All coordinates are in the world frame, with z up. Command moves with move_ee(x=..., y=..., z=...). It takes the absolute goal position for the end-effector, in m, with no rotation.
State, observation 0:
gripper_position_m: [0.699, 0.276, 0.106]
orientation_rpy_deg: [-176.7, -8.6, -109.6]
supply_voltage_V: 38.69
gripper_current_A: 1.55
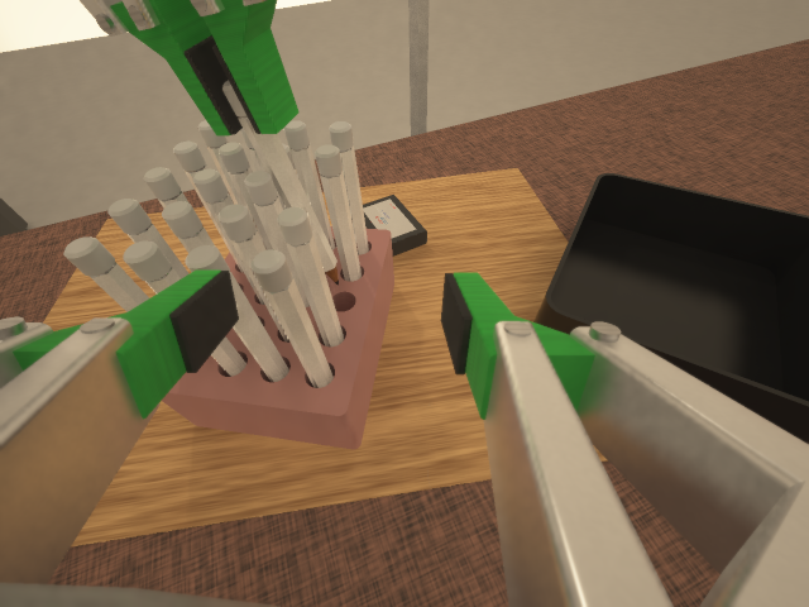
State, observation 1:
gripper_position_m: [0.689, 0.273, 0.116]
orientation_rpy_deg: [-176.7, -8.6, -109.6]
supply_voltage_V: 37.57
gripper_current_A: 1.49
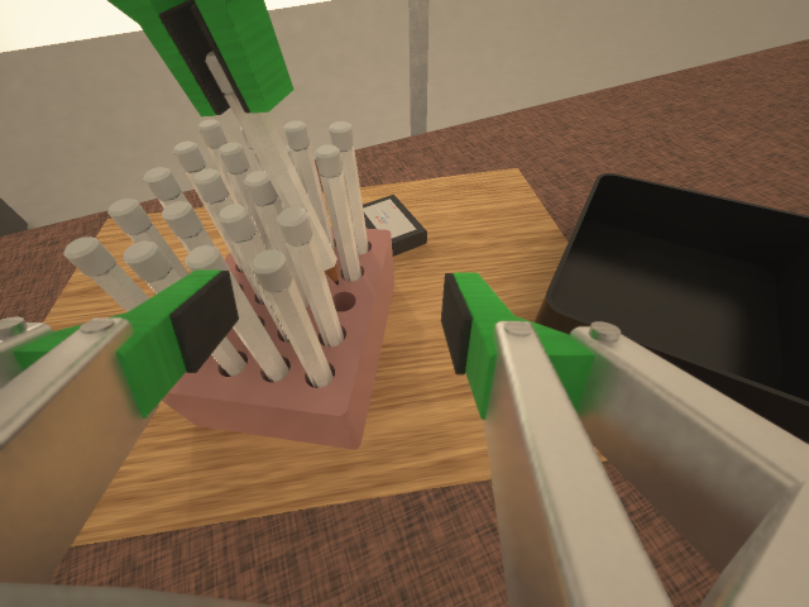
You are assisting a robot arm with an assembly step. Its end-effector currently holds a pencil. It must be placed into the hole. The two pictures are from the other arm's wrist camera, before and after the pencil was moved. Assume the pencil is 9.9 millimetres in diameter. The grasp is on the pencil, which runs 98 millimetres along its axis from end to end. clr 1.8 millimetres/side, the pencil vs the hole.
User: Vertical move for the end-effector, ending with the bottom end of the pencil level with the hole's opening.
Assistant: move_ee(x=0.689, y=0.273, z=0.104)

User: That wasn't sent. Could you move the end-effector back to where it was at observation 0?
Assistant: move_ee(x=0.699, y=0.276, z=0.106)
